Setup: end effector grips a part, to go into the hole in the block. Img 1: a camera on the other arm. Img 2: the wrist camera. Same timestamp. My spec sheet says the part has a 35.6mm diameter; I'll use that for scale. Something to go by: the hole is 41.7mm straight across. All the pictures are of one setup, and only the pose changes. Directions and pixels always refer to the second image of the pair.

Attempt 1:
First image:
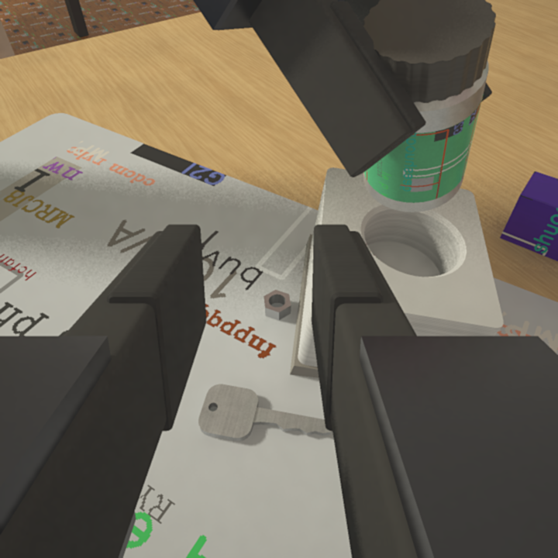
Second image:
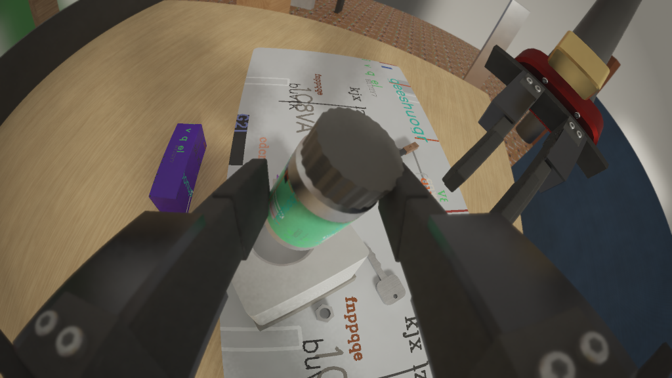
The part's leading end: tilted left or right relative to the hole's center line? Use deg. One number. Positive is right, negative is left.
-18
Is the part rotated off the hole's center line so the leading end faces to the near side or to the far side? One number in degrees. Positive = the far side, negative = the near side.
7
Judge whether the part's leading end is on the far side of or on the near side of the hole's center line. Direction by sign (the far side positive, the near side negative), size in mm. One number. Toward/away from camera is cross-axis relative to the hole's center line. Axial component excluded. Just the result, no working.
-8.1
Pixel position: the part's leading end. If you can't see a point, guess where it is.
(296,217)

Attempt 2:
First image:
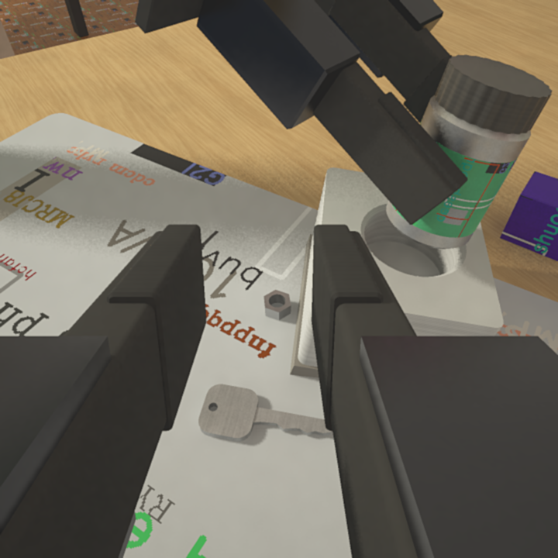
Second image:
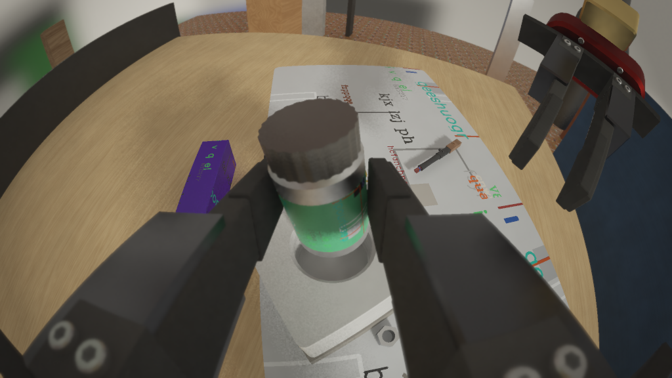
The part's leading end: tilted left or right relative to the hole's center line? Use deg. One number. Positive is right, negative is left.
8
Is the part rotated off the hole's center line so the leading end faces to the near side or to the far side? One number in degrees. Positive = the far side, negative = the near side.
0
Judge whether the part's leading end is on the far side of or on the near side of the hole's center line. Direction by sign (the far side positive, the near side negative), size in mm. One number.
2.8
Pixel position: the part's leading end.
(333,227)
